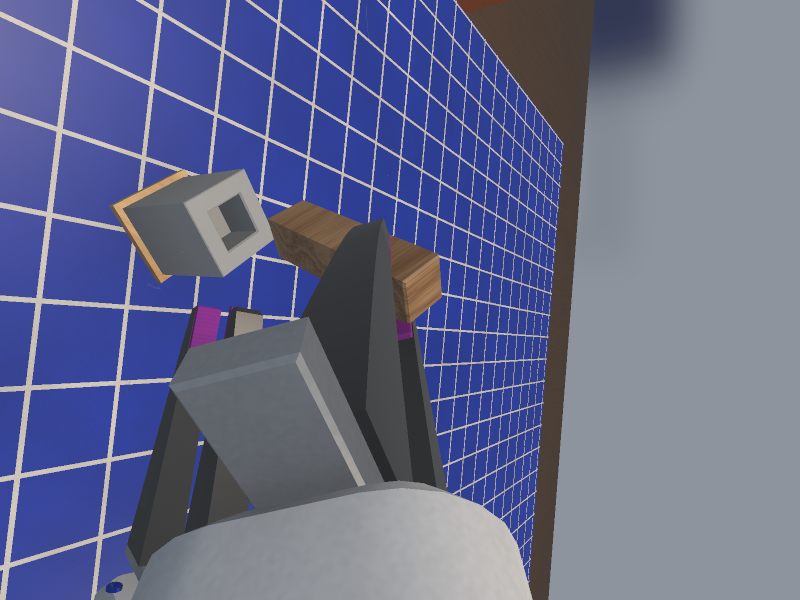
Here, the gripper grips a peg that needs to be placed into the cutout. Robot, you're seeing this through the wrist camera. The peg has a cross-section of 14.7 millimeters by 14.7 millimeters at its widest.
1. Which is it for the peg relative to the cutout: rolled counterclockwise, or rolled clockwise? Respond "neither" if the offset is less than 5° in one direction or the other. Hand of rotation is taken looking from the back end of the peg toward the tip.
neither
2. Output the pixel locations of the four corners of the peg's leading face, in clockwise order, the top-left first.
(268, 219), (301, 201), (309, 236), (279, 253)
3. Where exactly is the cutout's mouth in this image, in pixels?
(234, 222)
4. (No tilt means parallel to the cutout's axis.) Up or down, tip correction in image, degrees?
Down 17°
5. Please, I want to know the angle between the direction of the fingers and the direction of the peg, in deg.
45°
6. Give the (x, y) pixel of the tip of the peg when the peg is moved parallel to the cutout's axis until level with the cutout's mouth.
(215, 230)
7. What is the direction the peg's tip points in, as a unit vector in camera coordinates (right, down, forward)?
[-0.73, -0.36, 0.57]
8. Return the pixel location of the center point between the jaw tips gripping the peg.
(384, 267)
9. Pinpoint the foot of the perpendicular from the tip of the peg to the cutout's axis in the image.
(308, 218)
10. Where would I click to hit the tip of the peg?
(290, 228)
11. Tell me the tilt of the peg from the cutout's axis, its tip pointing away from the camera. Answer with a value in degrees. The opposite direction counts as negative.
8
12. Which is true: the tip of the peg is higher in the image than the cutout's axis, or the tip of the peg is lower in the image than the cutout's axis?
lower
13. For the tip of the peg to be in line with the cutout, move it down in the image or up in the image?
up
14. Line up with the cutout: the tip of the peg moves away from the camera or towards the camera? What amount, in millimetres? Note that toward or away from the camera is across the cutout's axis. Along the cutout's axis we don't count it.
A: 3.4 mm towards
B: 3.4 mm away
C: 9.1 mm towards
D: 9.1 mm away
D
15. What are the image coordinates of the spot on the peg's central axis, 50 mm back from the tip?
(397, 278)
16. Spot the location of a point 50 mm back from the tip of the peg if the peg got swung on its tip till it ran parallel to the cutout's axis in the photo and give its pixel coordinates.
(415, 223)
